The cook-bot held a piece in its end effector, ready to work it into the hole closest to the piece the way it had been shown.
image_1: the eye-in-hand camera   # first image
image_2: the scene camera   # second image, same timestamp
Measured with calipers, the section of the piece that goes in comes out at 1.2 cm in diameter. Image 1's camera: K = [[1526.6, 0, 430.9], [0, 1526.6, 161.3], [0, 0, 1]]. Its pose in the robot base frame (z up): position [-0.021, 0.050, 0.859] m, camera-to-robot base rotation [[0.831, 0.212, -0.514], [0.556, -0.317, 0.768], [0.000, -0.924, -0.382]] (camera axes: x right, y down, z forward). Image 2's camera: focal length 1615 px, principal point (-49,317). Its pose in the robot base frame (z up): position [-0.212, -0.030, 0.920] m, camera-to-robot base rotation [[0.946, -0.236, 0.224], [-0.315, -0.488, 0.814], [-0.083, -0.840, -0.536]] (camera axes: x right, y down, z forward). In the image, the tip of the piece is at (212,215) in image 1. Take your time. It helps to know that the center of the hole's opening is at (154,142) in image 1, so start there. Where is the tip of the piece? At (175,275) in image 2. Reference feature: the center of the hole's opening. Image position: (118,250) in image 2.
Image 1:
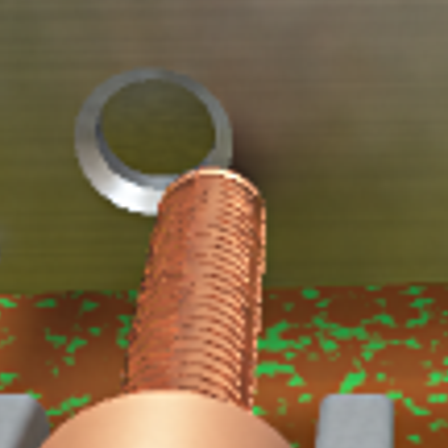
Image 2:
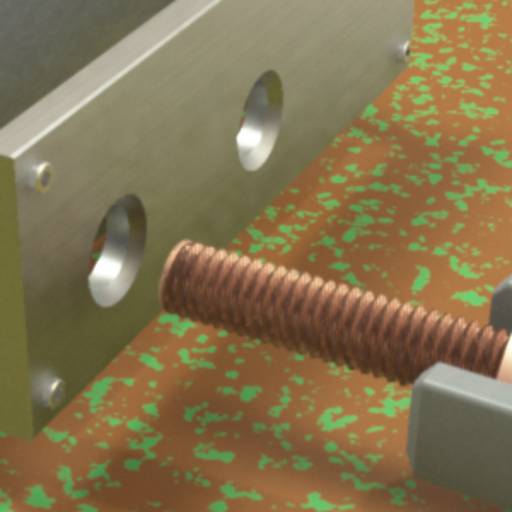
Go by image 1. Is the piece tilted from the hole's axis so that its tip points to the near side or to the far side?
near side
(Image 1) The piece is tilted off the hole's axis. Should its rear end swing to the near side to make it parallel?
yes
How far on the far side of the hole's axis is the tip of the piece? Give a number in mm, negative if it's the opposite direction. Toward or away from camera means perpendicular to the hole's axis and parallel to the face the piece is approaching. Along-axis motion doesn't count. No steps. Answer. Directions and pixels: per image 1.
4
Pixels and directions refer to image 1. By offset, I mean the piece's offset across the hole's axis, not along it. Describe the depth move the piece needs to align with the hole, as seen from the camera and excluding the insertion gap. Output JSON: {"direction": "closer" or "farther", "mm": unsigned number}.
{"direction": "closer", "mm": 4}
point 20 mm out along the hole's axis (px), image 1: (130,217)
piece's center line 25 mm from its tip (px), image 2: (330,321)
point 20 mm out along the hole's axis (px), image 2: (240,282)
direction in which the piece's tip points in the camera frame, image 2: [-0.83, -0.28, 0.49]
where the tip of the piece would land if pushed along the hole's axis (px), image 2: (140,266)
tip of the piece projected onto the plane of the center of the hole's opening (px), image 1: (216,193)
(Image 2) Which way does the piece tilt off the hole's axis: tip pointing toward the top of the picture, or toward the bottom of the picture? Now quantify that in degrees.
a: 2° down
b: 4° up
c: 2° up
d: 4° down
c
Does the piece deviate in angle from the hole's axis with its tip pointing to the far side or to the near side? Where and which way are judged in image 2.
near side
